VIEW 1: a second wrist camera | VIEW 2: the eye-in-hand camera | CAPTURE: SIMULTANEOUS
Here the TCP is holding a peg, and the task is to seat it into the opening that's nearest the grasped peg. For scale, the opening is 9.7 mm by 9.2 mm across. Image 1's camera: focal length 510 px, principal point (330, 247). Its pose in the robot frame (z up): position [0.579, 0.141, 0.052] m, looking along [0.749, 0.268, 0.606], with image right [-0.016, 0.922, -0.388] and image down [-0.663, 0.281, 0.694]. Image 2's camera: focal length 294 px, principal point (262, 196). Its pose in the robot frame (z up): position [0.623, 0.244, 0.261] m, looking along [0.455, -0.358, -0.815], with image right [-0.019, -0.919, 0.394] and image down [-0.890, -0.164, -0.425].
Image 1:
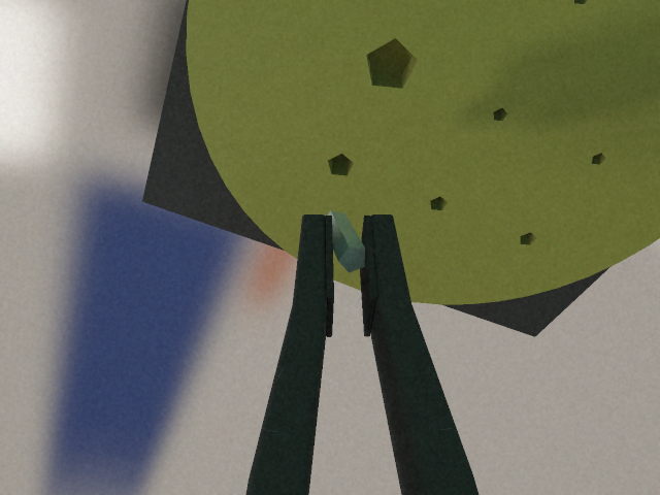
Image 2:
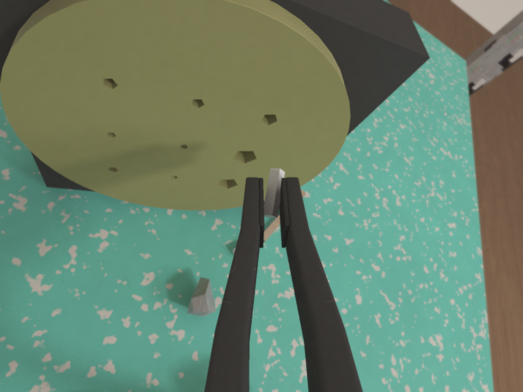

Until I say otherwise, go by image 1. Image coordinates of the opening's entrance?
(340, 165)

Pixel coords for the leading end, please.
(334, 222)

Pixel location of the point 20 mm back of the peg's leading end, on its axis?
(349, 251)

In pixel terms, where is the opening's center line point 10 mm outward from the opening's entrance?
(339, 180)

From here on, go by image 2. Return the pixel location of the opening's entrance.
(269, 119)

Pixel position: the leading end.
(276, 170)

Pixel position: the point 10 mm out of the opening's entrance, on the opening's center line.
(271, 133)

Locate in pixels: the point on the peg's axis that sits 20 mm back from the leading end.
(270, 207)

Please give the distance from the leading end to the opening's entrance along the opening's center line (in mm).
34.4 mm

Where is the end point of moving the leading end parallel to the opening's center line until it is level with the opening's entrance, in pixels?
(270, 119)

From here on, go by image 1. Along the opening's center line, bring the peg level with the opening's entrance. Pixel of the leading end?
(338, 165)

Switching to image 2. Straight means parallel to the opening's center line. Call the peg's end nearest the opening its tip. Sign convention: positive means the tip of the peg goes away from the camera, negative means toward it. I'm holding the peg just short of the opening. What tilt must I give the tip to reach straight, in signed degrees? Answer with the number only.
10.4

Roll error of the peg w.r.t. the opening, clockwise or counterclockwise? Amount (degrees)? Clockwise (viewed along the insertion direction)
Counterclockwise, 21.9°

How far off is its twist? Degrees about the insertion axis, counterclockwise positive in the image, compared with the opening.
+21.9

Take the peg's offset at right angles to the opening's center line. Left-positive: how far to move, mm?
0.7 mm

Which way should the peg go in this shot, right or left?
It should go left.
